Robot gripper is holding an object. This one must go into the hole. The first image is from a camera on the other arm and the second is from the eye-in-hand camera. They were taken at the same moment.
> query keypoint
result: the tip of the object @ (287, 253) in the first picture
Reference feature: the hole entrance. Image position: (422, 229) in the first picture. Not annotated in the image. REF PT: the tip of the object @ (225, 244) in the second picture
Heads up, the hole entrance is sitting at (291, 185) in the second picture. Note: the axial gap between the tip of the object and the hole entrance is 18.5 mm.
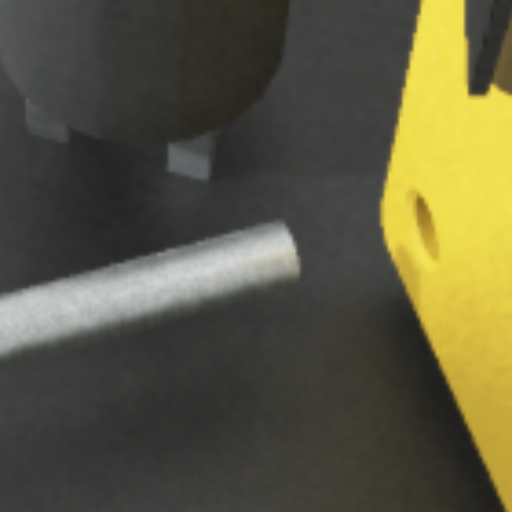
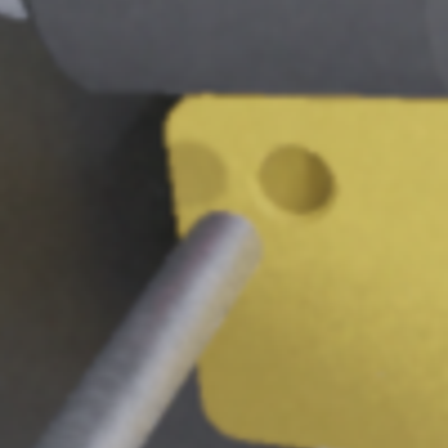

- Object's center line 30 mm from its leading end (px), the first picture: (77, 311)
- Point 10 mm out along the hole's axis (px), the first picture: (354, 248)
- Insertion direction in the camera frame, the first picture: [0.94, -0.28, 0.20]
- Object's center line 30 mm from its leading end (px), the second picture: (123, 393)
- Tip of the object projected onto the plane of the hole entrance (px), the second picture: (279, 164)
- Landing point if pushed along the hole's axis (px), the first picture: (413, 219)
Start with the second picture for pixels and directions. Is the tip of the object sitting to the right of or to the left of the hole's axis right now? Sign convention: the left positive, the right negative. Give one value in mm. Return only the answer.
+3
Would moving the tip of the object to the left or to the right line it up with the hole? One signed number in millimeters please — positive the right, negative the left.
+3
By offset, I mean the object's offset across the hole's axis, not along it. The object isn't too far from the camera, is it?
No, it isn't.
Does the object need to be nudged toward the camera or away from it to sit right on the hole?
Away from it
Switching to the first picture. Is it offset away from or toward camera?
Away
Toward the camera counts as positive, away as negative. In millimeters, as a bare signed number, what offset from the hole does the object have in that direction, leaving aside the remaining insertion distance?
-3
